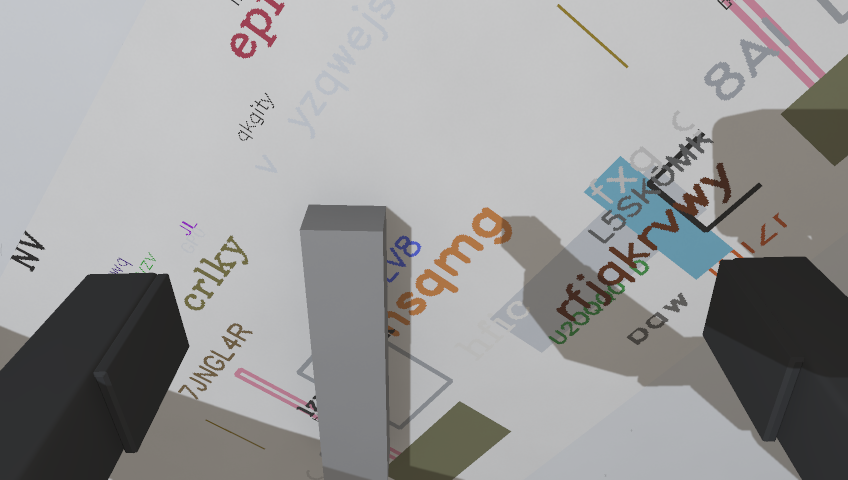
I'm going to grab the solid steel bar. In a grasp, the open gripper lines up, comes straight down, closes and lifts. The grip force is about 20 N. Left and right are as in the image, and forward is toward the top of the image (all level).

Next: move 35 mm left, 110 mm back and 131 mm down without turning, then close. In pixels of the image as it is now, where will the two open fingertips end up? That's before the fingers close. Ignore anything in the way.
(256, 330) and (432, 326)

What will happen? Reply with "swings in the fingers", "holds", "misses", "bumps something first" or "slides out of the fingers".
holds

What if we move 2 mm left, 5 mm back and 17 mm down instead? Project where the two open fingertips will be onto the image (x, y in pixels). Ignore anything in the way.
(208, 272) and (649, 261)
